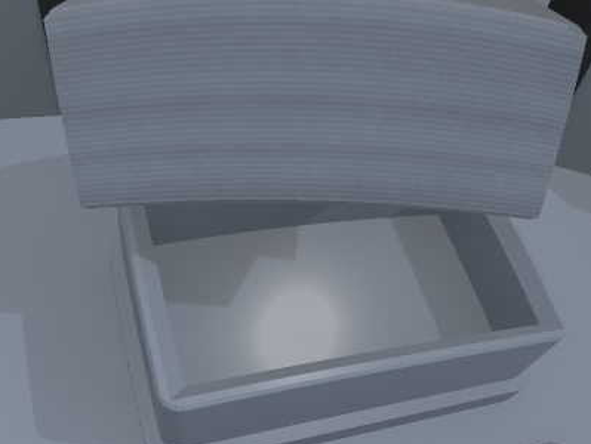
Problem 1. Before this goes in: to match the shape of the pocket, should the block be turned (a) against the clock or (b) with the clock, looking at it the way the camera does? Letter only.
a
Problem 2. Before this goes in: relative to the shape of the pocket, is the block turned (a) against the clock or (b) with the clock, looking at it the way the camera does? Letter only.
b
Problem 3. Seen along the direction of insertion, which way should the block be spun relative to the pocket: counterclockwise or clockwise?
It should be spun counterclockwise.
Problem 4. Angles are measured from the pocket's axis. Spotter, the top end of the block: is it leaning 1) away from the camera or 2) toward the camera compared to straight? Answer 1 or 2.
1
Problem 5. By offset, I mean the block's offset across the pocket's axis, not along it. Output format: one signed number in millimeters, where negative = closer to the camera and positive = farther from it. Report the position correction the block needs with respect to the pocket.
-3.8
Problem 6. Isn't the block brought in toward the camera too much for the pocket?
No
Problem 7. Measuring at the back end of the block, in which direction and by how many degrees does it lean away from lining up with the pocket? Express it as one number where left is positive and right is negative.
+14°
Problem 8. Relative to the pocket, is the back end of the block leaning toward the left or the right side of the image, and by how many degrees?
Toward the left side, 14 degrees
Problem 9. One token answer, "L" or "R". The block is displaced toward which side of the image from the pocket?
L
